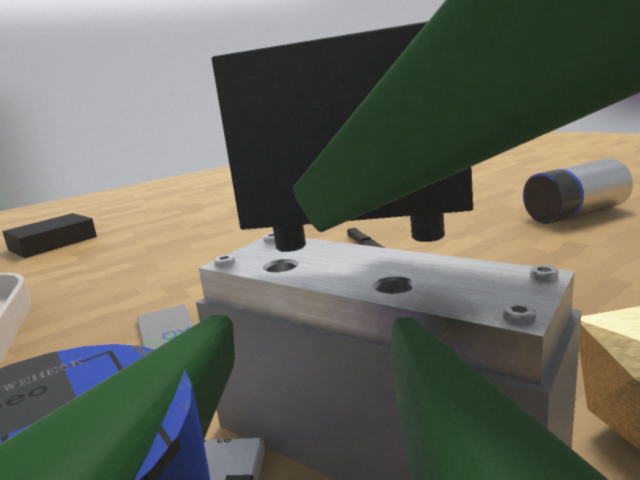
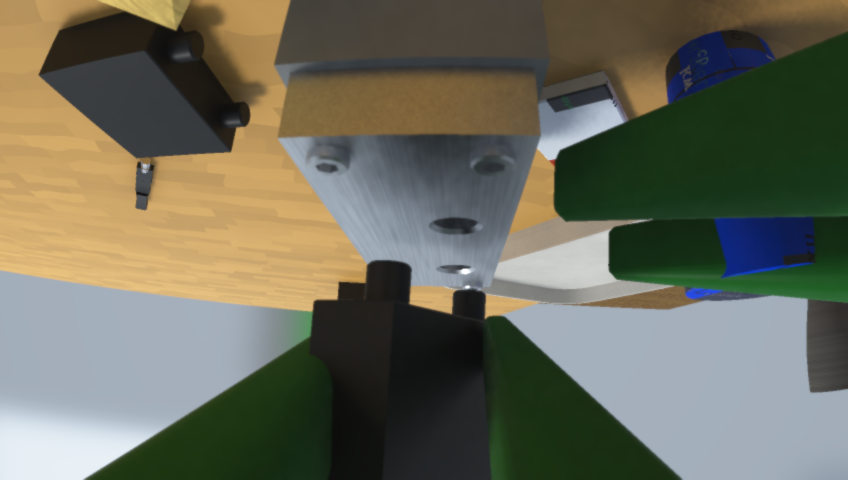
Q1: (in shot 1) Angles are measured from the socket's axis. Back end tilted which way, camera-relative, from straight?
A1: Away from the camera.
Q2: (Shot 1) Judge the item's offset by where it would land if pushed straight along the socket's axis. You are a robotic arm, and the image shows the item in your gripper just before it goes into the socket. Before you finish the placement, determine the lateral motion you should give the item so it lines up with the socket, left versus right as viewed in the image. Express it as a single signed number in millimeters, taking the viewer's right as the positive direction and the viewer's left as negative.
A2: -7 mm
